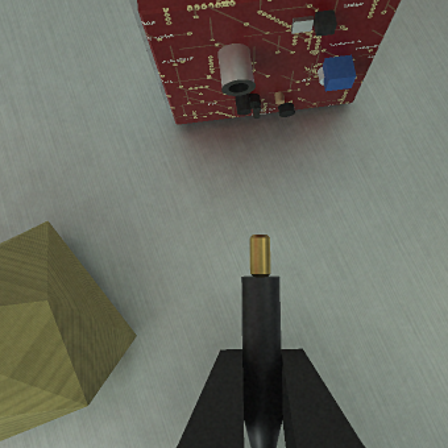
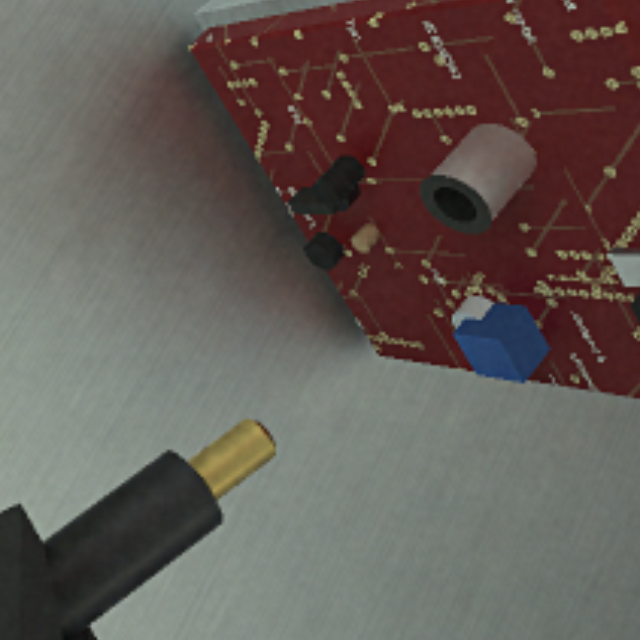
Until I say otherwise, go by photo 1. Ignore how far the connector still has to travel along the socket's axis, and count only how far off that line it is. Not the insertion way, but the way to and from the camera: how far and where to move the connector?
1.4 mm farther from the camera

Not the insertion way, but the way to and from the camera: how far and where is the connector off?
1.4 mm too close to the camera

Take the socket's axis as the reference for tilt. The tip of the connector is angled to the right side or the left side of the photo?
It is angled to the right side.

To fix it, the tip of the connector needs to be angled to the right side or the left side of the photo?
It needs to be angled to the left side.

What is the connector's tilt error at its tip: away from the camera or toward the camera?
The tip is off by 8° toward the camera.

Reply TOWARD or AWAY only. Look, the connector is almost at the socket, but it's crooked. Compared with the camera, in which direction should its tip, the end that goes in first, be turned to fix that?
AWAY
